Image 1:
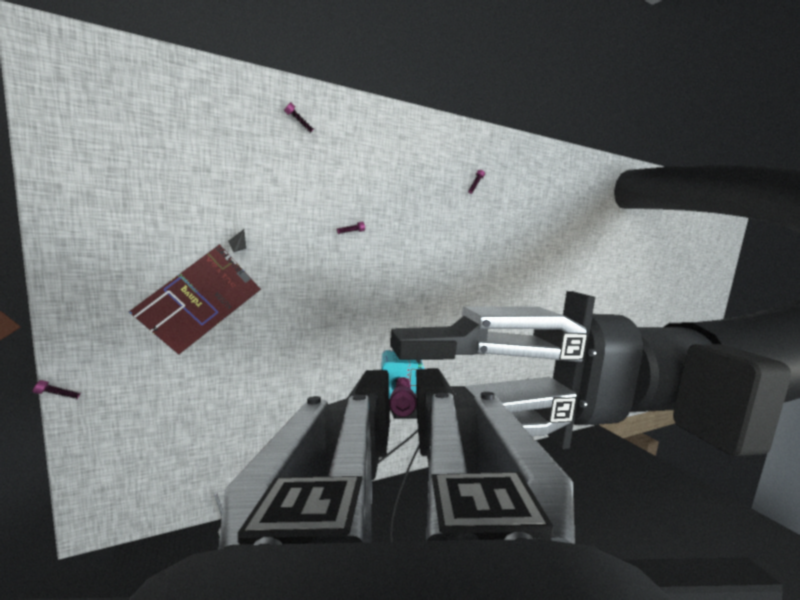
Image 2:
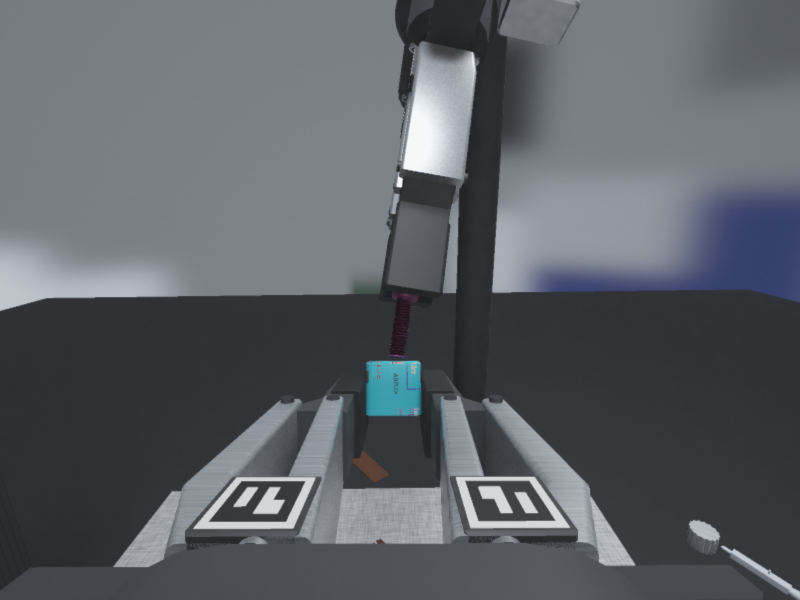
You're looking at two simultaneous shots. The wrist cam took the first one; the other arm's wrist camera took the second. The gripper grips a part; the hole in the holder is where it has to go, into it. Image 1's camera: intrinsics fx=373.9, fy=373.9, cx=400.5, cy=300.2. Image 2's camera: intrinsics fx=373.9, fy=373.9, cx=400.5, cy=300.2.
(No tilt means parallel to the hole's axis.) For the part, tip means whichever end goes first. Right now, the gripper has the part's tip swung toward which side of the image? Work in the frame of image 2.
Left

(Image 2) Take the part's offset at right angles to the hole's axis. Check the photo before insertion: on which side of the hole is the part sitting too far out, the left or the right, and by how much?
The right, 2.5 mm

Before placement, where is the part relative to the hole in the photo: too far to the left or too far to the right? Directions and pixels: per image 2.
It's too far to the right.

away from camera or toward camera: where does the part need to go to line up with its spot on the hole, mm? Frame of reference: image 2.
away from camera, 2.5 mm

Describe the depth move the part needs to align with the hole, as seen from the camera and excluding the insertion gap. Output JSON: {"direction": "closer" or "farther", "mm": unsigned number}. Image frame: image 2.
{"direction": "farther", "mm": 2.5}

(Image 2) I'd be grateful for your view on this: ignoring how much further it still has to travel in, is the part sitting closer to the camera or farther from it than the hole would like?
closer

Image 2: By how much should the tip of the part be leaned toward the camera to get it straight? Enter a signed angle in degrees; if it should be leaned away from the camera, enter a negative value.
-4.4°
